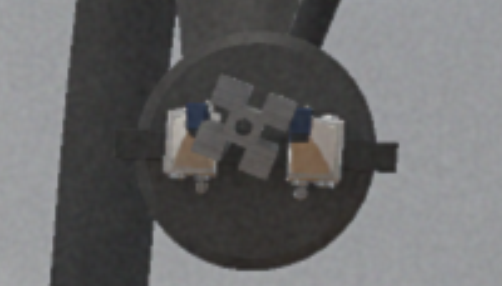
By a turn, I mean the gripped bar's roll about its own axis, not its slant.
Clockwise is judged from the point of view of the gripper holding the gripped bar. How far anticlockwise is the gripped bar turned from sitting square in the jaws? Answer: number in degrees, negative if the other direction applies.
18
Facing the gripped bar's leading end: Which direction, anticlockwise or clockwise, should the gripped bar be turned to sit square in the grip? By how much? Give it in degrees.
Anticlockwise, 18°
